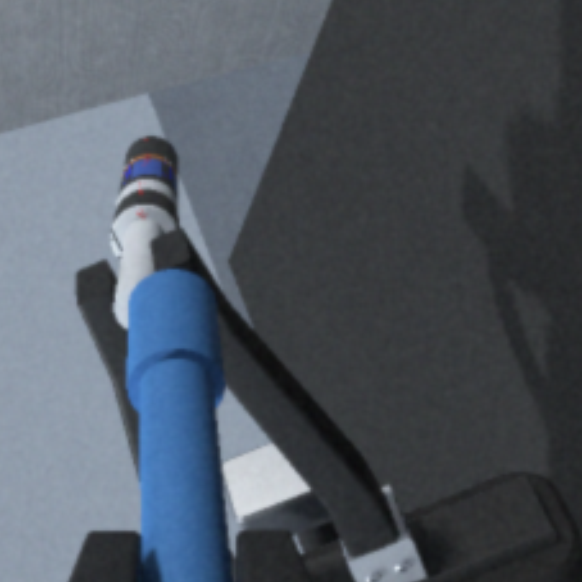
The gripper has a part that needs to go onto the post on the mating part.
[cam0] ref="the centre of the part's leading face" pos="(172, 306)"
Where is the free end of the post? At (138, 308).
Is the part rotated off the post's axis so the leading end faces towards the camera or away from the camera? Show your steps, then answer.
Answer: Leading end at (172, 306)
50 mm back along its center line: (182, 495)
If it were straight, that would be at (172, 425)
The difference has a component of 74.6 px away from the camera
At about 6.12 px/mm, that's 74.6 / 6.12 = 12.2 mm
Its rear end leans asin(12.2 / 50) = 14° that way, so its leading end points towards the camera
Answer: Towards
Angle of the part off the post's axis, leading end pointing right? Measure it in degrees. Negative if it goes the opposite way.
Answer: -2
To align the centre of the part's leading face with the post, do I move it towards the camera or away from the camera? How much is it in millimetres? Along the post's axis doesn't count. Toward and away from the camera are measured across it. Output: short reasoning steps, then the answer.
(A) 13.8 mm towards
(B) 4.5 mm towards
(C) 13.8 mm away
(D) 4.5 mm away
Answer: Leading end at (172, 306), post at (138, 308)
Gap along the axis ≈ 10.2 mm
Pushed straight on, it lands at (172, 288)
Its miss has a component of 21.9 px towards the camera
Scale that way ≈ 4.89 px/mm
Offset = 21.9 / 4.89 = 4.5 mm
Answer: D
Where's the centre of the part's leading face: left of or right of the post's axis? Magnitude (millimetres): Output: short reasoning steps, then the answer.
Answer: Leading end at (172, 306), post at (138, 308)
Gap along the axis ≈ 10.2 mm
Pushed straight on, it lands at (172, 288)
Its miss has a component of 32.2 px right
Scale that way ≈ 5.18 px/mm
Offset = 32.2 / 5.18 = 6.2 mm
Answer: Right, 6.2 mm
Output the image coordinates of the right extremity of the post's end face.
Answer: (163, 309)
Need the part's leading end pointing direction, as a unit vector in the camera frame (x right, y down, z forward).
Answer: [-0.05, -0.58, 0.81]
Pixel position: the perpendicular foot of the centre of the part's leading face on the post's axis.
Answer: (137, 327)
